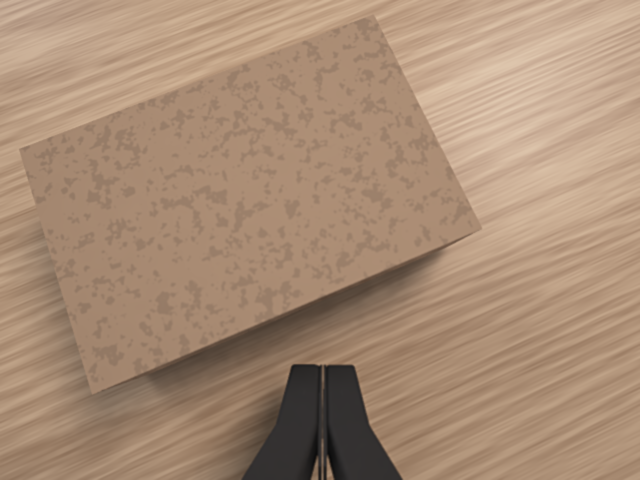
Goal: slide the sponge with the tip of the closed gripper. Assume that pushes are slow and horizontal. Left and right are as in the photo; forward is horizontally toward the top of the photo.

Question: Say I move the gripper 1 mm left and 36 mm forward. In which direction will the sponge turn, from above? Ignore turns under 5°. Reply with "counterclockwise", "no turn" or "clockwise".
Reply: counterclockwise

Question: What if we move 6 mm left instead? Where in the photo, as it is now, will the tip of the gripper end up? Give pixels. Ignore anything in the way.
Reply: (300, 379)
